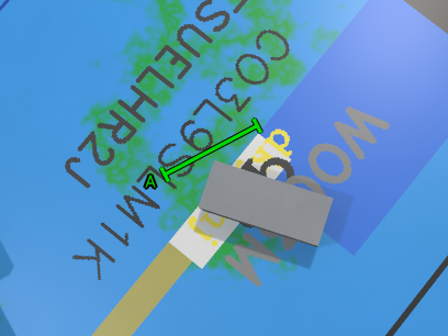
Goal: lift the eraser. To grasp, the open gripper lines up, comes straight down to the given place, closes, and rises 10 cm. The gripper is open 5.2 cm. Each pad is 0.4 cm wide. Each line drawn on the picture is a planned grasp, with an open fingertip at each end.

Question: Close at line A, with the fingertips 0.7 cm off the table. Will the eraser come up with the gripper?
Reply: No
